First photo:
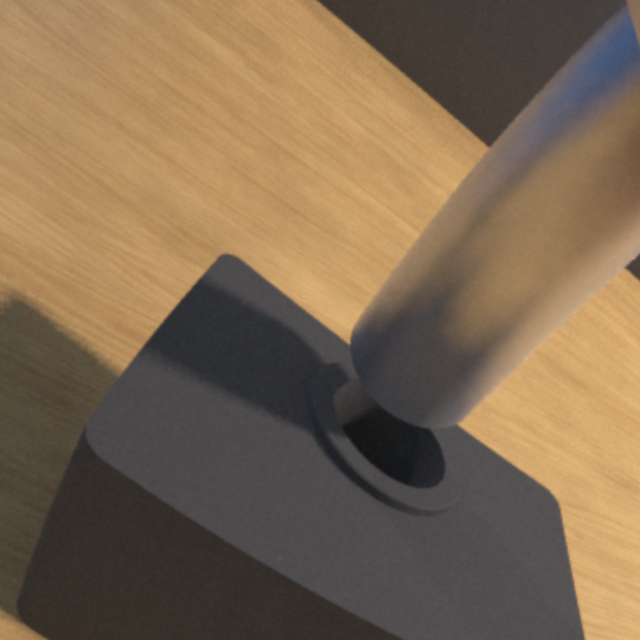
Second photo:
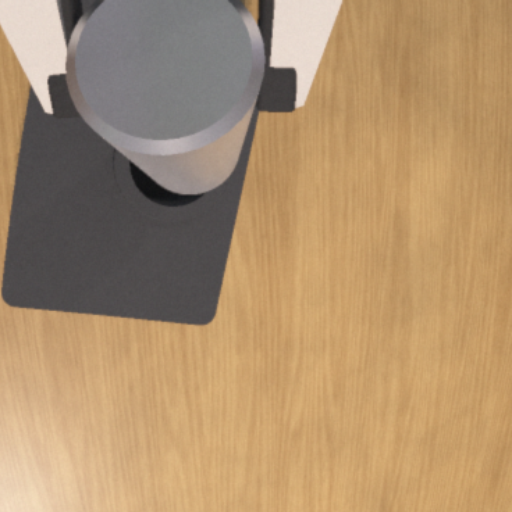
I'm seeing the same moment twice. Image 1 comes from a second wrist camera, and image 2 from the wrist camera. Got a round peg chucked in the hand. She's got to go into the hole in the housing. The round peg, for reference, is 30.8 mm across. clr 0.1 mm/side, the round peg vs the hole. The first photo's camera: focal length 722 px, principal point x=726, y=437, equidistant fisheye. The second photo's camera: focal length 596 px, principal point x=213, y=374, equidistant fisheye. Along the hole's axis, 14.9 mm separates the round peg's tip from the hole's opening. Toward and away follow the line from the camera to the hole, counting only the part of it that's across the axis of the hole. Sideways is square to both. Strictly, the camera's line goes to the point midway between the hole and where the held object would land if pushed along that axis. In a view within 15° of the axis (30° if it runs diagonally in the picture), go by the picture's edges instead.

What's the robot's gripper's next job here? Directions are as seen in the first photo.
Tilt the round peg's tail end 20 deg away from the camera, pivoting on its tip. Shift the round peg 6 mm down in the image and 1 mm away from the camera. Then push it straight in.
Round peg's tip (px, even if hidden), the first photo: x=412, y=368
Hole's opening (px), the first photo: x=391, y=431
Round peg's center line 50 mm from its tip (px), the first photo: x=557, y=207
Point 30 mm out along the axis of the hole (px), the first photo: x=480, y=336
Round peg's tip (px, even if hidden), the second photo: x=190, y=147
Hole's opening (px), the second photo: x=174, y=162
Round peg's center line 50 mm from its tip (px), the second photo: x=181, y=117
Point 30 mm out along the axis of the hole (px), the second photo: x=198, y=168
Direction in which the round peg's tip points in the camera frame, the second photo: [0.00, -0.24, 0.97]
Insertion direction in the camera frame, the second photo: [-0.29, -0.39, 0.87]
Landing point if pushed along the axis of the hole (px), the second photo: x=179, y=145
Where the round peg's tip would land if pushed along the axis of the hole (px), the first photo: x=370, y=415

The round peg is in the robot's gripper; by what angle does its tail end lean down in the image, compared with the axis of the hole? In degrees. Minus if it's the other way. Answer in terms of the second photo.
-10

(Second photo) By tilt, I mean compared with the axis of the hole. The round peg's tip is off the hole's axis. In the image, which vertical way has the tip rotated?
Down

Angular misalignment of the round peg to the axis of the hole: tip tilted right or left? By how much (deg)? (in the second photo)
Right, 17 deg

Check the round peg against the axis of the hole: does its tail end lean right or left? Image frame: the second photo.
Left
